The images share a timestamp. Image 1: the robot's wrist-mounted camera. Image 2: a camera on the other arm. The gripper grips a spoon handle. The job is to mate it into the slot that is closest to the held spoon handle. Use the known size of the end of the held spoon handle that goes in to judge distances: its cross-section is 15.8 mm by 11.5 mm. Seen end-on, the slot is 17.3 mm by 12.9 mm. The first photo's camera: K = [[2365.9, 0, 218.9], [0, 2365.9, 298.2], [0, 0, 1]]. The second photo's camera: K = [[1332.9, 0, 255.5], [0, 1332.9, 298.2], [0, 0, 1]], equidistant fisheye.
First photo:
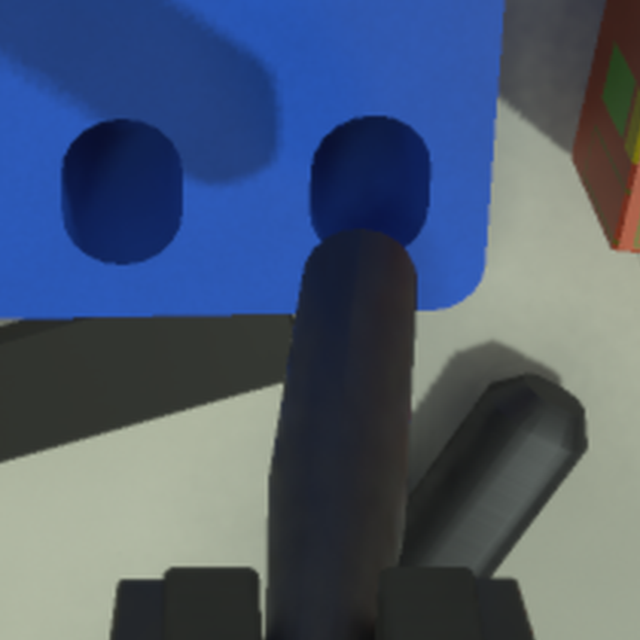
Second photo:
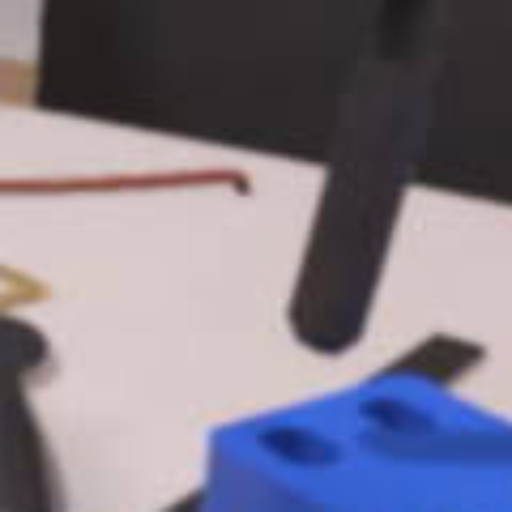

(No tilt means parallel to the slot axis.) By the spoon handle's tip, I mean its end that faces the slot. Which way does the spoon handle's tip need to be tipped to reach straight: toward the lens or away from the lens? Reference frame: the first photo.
Toward the lens, by 6°.
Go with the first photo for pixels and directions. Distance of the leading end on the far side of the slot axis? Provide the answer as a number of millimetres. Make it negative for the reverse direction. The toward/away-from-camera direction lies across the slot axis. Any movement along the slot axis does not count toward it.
1
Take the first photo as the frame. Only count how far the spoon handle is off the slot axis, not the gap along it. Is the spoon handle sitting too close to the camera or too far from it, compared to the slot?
Too far
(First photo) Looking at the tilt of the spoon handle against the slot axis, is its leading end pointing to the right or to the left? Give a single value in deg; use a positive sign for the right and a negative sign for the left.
8
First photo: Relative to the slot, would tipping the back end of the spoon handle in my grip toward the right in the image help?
Yes
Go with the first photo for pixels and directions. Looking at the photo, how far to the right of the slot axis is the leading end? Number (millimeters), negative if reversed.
-3
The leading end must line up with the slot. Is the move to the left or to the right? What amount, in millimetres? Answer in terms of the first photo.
3 mm right
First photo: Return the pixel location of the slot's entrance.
(370, 189)
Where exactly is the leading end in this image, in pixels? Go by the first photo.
(360, 286)
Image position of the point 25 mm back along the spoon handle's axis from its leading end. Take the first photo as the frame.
(348, 397)
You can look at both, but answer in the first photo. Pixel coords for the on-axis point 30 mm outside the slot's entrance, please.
(405, 326)
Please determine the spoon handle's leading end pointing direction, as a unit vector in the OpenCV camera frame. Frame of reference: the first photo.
[0.10, -0.41, 0.91]
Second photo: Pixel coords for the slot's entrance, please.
(301, 446)
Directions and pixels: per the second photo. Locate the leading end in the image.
(317, 346)
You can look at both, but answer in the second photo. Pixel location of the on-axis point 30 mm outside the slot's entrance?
(319, 294)
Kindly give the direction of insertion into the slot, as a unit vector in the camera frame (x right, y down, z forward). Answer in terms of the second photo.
[-0.09, 0.94, 0.34]
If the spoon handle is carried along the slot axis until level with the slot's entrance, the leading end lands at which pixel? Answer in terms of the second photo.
(306, 439)
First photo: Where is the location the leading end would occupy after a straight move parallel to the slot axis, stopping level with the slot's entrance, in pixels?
(341, 203)
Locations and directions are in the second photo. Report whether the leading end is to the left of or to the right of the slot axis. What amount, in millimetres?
1 mm right
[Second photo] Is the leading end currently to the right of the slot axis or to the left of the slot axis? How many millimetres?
1 mm right
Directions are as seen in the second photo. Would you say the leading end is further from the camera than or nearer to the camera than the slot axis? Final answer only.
further
